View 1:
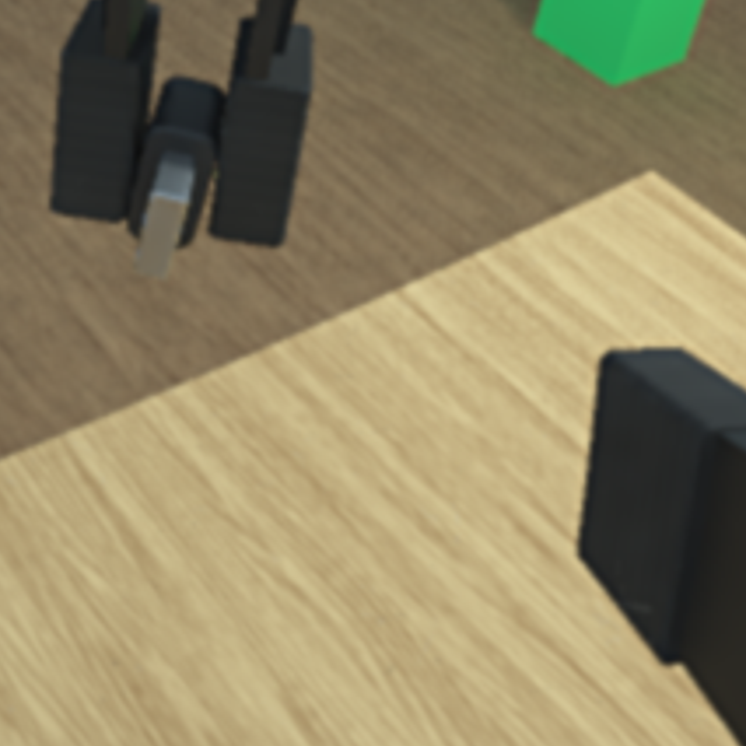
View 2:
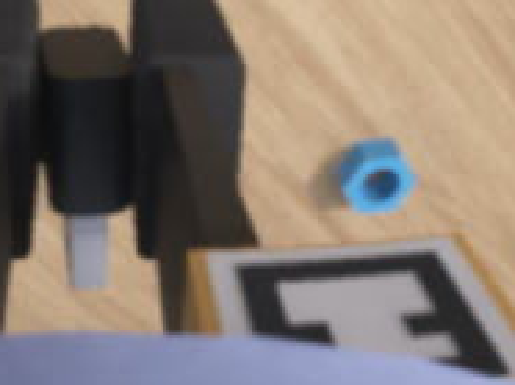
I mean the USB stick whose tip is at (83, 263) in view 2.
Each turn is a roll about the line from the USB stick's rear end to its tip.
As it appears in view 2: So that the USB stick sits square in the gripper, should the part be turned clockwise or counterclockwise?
clockwise

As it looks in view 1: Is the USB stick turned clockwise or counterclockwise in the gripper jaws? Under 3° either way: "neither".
clockwise

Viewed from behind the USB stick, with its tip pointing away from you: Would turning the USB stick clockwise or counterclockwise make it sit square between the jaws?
clockwise

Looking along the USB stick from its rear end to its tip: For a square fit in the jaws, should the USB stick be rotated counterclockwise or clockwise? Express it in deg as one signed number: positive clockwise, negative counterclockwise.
6

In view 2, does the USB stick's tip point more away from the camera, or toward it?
away
